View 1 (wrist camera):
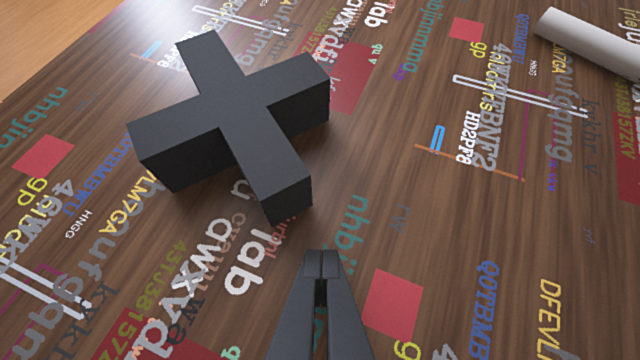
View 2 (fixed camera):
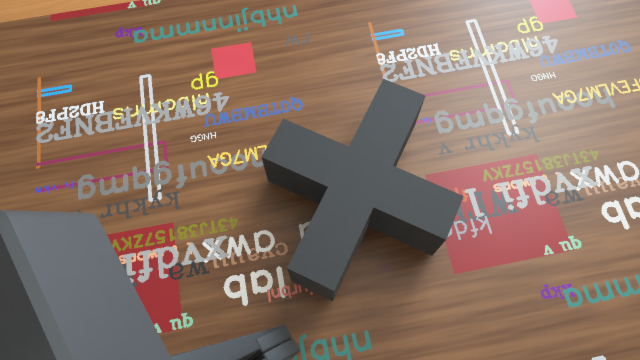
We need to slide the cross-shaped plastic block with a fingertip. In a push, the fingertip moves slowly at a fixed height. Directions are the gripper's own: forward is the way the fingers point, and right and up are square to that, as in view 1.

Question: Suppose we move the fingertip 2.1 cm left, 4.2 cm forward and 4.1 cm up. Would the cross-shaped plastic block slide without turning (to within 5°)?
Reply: No

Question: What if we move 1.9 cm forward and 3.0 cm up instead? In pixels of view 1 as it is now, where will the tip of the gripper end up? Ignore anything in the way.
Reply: (322, 179)

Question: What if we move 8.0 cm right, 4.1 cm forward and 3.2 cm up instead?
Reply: (480, 165)
